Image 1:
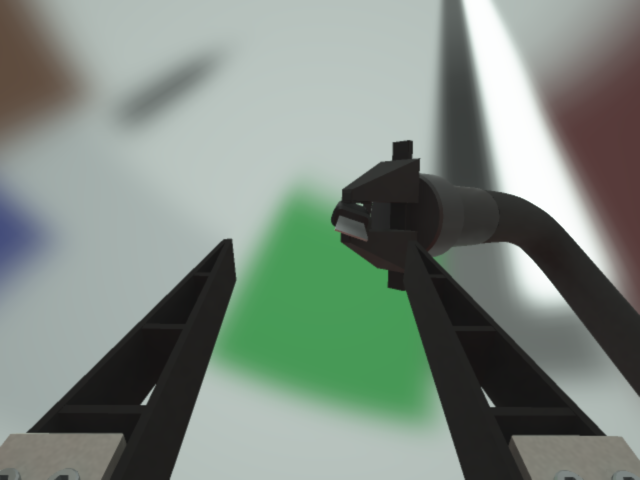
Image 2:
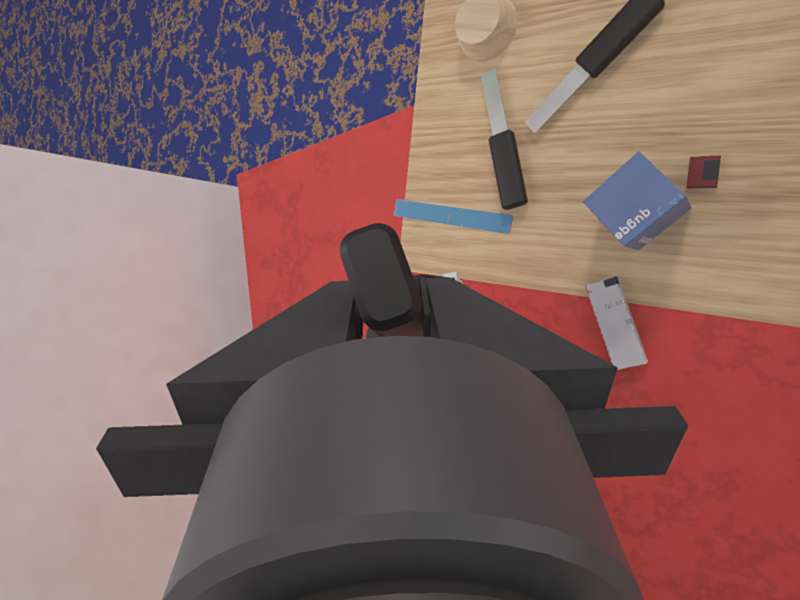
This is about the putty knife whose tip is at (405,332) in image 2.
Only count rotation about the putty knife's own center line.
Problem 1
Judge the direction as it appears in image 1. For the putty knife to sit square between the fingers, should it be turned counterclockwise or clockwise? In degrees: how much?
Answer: counterclockwise, 17 degrees
